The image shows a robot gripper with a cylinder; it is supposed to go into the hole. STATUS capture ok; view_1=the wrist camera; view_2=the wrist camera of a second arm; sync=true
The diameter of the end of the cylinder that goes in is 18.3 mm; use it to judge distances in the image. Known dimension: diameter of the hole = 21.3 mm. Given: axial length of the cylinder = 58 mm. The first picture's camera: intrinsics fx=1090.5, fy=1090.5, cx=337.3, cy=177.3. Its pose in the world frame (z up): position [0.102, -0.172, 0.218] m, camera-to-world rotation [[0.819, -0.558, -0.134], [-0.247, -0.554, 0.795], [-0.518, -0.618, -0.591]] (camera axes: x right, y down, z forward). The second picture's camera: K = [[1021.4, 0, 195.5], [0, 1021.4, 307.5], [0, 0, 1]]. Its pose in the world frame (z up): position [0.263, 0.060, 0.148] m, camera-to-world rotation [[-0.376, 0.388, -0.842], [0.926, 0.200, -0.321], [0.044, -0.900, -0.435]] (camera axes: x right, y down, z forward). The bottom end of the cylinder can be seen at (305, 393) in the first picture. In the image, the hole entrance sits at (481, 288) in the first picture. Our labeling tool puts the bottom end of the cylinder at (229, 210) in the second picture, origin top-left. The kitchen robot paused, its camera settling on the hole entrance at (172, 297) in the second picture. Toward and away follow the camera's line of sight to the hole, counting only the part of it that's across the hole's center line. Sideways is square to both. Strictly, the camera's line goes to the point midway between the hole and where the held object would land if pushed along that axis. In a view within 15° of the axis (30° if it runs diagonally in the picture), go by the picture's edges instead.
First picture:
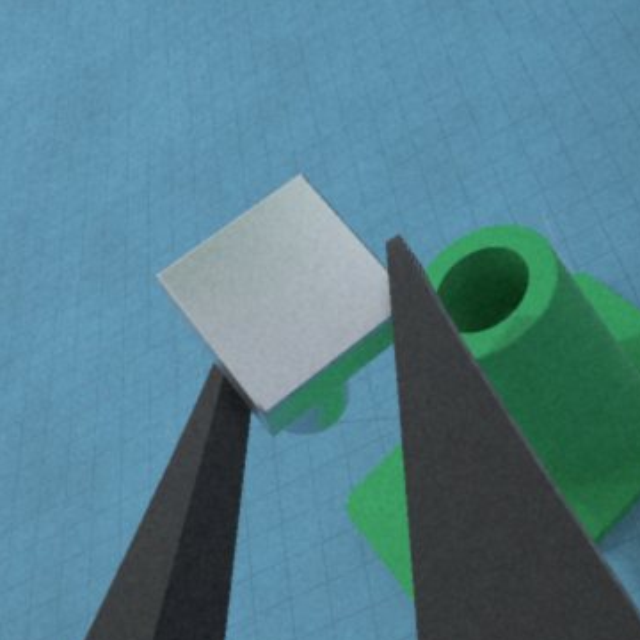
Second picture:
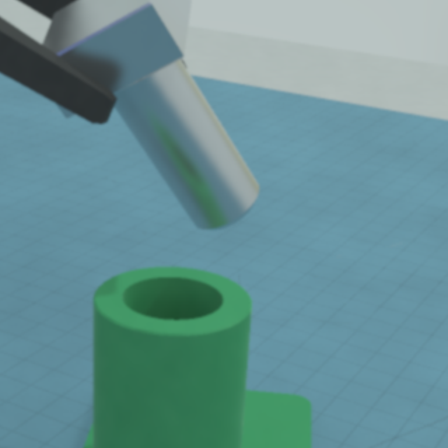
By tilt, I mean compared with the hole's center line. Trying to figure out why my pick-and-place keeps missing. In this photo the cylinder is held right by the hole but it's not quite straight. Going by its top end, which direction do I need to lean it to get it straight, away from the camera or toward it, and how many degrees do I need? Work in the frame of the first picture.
Away from the camera, 32°

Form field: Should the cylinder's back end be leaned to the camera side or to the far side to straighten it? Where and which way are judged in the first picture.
The back end should be leaned 32° to the far side.

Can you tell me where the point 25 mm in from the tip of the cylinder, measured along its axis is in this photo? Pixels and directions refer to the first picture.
(297, 354)

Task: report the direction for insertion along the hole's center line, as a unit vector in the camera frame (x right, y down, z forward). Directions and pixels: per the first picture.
[0.52, 0.62, 0.59]

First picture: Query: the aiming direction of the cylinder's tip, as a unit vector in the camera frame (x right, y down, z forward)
[0.03, 0.46, 0.89]

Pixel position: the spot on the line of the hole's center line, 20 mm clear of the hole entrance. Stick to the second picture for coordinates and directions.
(176, 208)

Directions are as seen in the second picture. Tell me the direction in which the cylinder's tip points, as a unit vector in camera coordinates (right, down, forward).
[0.50, 0.69, 0.51]

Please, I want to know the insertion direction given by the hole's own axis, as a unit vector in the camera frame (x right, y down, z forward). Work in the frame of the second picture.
[-0.04, 0.90, 0.43]

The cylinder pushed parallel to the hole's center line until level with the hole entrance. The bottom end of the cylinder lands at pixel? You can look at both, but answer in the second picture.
(228, 231)

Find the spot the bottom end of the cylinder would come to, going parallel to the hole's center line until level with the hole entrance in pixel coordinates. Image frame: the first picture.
(319, 406)
